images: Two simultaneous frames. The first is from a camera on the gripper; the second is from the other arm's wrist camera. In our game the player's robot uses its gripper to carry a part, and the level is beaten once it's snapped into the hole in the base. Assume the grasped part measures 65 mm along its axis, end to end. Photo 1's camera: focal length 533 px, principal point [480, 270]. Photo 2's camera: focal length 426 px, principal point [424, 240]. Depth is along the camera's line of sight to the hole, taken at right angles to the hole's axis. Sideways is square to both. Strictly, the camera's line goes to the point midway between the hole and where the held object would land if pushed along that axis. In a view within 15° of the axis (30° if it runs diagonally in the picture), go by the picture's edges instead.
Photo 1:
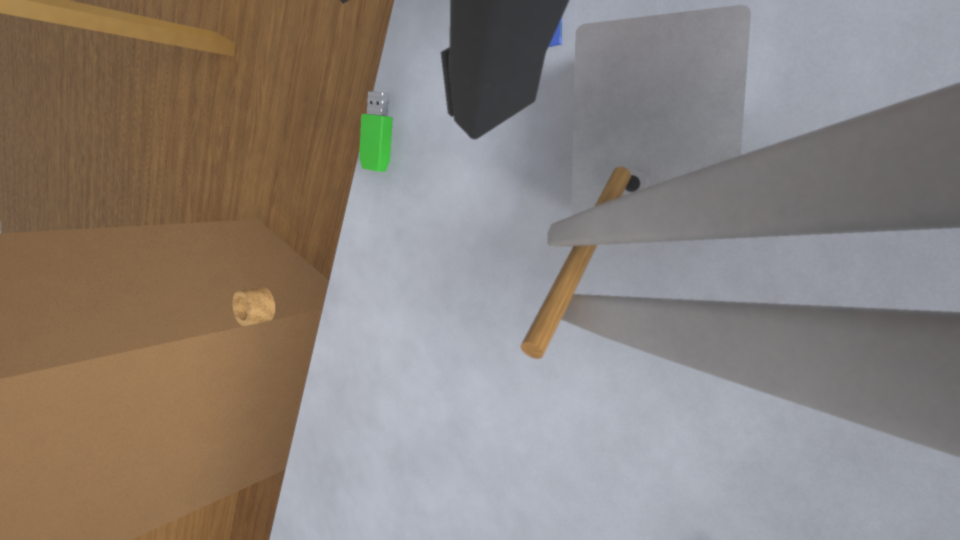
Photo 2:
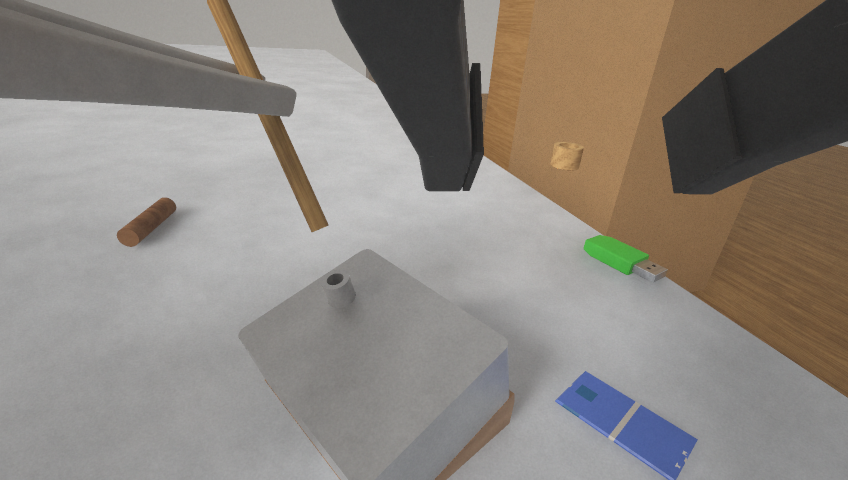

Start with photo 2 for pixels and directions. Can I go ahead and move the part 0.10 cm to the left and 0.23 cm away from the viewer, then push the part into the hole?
No. Swing the part's rear end 4° to the right and 35° toward the viewer, pivoting on its tip. Then make that move, and guide it straight in.
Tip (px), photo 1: [621, 174]
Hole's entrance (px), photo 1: [631, 183]
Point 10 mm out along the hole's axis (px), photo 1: [627, 183]
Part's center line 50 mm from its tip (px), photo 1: [557, 300]
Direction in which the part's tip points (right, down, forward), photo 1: [0.44, -0.66, 0.60]
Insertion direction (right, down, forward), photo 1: [0.39, -0.15, 0.91]
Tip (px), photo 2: [320, 228]
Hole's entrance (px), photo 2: [335, 279]
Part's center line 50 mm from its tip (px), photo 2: [241, 54]
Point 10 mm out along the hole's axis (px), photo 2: [325, 254]
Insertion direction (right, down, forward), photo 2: [0.14, 0.78, 0.62]
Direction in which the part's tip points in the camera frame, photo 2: [0.39, 0.91, 0.09]
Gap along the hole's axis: 2.06 cm
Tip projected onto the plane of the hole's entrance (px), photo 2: [339, 282]
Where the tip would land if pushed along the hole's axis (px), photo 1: [631, 175]
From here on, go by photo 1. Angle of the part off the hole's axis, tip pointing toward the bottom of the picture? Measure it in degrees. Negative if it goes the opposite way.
-34
